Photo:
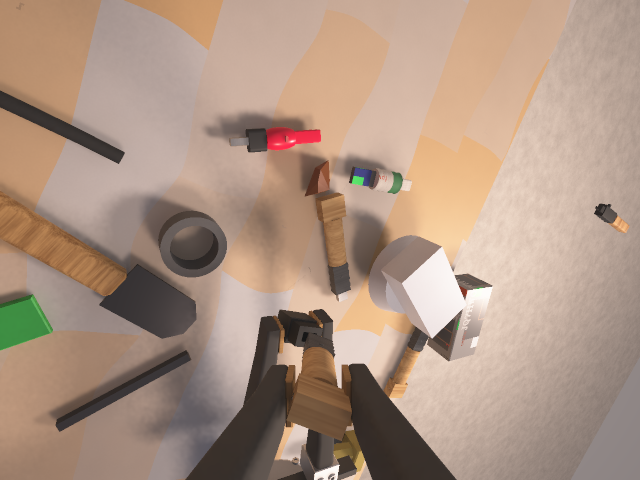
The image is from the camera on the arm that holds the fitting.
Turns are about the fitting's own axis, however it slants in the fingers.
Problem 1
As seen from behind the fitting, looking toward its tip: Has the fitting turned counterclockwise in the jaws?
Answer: no
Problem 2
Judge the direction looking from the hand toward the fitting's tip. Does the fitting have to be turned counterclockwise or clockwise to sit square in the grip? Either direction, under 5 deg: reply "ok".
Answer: counterclockwise
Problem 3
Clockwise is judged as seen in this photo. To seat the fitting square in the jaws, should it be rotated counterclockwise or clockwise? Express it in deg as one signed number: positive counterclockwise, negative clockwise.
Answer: 21
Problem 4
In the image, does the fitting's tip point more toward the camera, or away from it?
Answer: away
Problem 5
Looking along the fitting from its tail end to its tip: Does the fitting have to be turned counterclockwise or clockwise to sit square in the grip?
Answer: counterclockwise
